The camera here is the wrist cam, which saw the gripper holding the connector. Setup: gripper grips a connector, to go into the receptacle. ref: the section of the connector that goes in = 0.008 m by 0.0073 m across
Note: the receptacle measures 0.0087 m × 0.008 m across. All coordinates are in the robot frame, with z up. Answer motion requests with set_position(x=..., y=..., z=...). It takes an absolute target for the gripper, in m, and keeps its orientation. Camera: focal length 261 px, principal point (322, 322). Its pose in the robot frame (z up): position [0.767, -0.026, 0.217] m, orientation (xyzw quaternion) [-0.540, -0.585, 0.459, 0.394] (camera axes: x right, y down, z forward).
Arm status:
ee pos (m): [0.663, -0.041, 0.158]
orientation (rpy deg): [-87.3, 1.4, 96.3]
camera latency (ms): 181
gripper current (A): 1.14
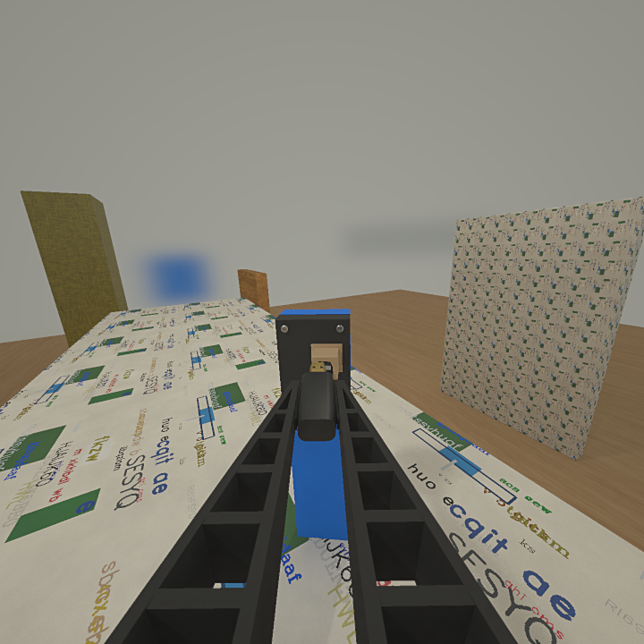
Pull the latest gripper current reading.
1.14 A

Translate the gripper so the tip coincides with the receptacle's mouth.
set_position(x=0.659, y=-0.038, z=0.156)
